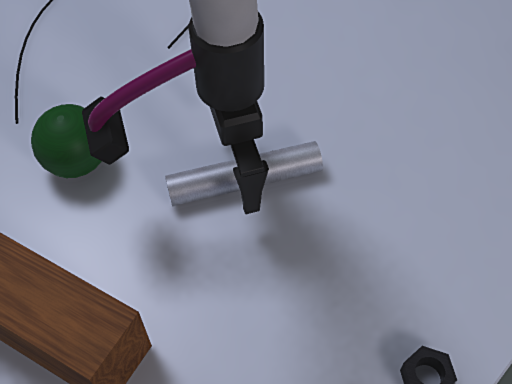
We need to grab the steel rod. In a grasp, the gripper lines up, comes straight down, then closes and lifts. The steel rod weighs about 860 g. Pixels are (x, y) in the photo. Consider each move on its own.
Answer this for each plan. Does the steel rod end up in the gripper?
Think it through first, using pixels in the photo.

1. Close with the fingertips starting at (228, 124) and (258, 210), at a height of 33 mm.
Way in: clear.
Between the pads: nothing. They close 3 mm short of it.
Answer: No.

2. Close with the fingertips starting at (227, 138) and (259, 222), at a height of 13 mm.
Way in: clear.
The fingers overlap it by 17 mm from their tips.
Width at the pads: 30 mm
Once gripped, the pads press on it head-on.
Weight: about 860 g
Center of mass: (244, 173), 3 mm horizontally from the middle of where it's gripped
The pads can hold that.
Answer: Yes.

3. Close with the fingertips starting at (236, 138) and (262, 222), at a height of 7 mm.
Way in: clear.
The fingers overlap it by 23 mm from their tips.
Width at the pads: 30 mm
Once gripped, the pads press on it head-on.
Weight: about 860 g
Center of mass: (244, 173), 4 mm horizontally from the middle of where it's gripped
The pads can hold that.
Answer: Yes.

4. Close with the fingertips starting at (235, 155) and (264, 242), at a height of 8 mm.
Way in: clear.
The fingers overlap it by 23 mm from their tips.
Width at the pads: 30 mm
Once gripped, the pads press on it head-on.
Weight: about 860 g
Center of mass: (244, 173), 2 mm horizontally from the middle of where it's gripped
The pads can hold that.
Answer: Yes.
